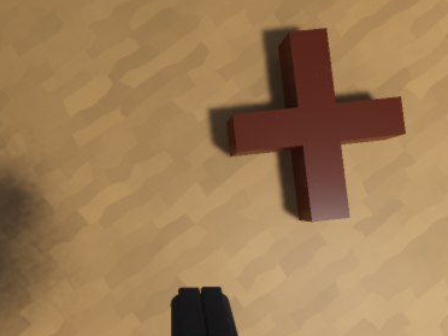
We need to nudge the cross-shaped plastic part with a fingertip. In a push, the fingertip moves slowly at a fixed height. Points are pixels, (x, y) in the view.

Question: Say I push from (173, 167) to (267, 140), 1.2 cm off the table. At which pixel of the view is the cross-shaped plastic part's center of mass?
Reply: (312, 127)

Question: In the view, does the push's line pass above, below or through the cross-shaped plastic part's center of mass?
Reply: Through it

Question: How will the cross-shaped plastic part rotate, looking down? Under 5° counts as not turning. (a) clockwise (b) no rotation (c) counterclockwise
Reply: b
